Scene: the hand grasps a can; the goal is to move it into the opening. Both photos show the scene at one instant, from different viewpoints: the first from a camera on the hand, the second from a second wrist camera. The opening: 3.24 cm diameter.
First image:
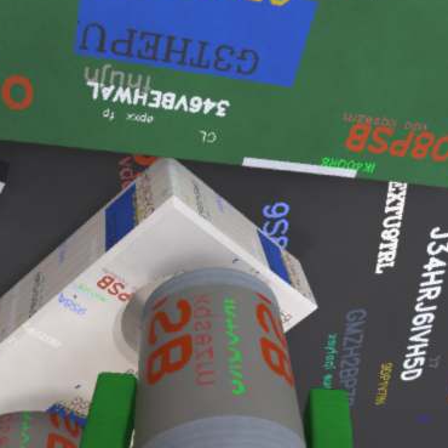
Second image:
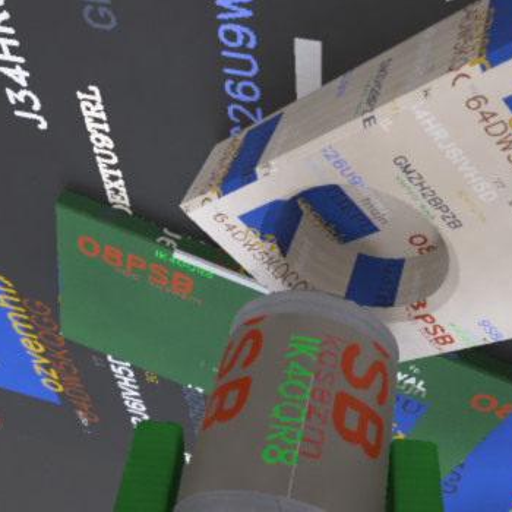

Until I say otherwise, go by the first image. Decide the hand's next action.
Tilt the can's rear end 6° right, pivoting on its leading end. Move the can 6.1 mm left and 13.0 mm away from the camera. Then slide it straight in.
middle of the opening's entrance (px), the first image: (187, 325)
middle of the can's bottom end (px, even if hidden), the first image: (210, 310)
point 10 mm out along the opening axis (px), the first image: (192, 358)
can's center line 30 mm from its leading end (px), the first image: (218, 436)
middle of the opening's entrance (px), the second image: (356, 258)
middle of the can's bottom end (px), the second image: (316, 336)
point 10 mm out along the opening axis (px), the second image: (342, 303)
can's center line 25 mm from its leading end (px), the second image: (288, 468)
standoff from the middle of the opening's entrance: 8.8 mm
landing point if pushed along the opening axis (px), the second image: (329, 298)
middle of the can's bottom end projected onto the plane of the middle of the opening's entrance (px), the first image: (205, 283)
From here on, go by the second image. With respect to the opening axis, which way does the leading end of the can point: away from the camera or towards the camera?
away
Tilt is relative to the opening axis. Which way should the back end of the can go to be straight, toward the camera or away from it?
Away from the camera, by 2°.
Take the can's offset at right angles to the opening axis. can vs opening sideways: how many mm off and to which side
2.6 mm, left
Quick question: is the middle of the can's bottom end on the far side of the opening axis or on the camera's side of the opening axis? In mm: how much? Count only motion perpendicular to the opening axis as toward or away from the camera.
far side, 14.2 mm
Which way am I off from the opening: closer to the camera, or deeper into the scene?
Deeper into the scene.
